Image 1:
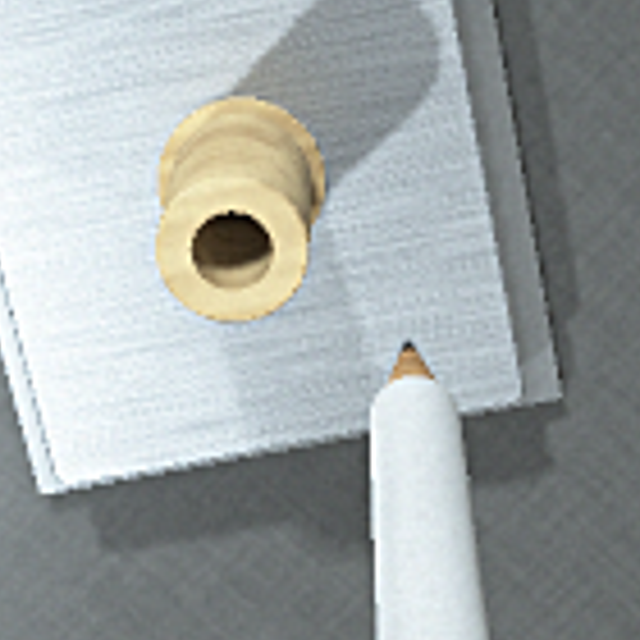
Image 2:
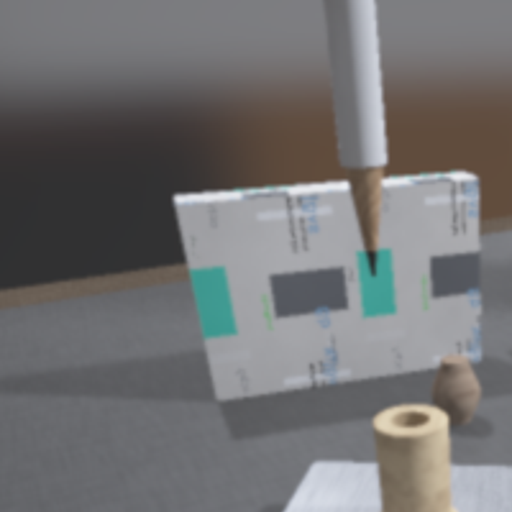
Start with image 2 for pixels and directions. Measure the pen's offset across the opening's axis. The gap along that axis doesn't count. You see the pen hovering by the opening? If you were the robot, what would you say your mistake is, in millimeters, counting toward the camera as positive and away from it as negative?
+21.7 mm
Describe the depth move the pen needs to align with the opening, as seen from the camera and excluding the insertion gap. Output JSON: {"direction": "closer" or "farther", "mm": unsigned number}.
{"direction": "farther", "mm": 21.7}
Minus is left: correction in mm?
6.1 mm
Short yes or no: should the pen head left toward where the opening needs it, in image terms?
No
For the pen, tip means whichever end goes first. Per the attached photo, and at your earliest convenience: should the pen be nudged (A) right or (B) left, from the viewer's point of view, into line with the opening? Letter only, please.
A
